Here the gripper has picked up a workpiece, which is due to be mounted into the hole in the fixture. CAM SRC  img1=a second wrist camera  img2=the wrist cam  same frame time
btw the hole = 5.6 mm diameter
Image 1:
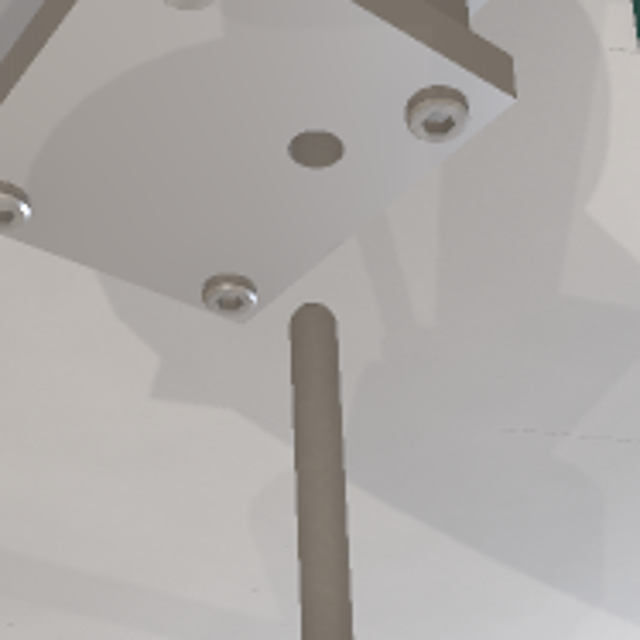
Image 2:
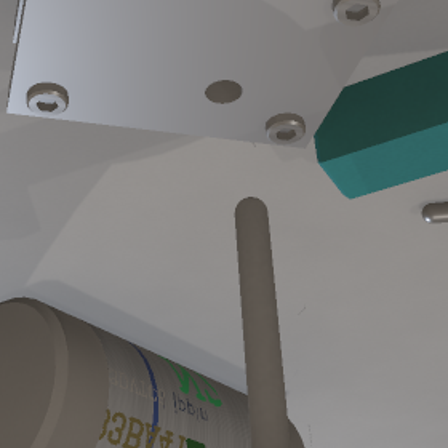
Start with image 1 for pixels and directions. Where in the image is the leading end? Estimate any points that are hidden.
(312, 306)
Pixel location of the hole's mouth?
(316, 149)
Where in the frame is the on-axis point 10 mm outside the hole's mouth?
(320, 233)
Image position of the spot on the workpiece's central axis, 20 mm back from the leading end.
(321, 501)
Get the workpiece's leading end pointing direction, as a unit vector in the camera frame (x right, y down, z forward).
[-0.07, -0.95, 0.31]
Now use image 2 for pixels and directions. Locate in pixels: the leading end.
(250, 199)
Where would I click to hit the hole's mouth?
(223, 92)
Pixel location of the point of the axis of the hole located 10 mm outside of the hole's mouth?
(228, 146)
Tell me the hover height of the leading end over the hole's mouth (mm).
20.2
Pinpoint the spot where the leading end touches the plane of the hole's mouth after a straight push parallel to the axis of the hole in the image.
(238, 83)
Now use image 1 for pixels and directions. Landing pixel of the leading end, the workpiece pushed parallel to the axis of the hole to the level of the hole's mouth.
(304, 131)
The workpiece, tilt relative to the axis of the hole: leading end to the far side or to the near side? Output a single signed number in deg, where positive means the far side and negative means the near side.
-1
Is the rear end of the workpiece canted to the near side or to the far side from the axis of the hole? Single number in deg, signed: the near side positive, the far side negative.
-1
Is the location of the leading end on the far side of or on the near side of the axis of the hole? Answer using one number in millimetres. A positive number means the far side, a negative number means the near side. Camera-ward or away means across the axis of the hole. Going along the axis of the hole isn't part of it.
-2.7
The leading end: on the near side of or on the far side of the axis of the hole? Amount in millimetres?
2.7 mm to the near side
